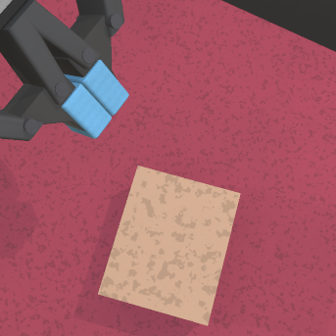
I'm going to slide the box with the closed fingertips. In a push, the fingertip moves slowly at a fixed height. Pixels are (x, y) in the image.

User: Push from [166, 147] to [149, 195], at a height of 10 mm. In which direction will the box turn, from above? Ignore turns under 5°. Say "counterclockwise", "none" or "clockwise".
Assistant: counterclockwise

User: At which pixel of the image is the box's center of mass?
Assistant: [170, 245]
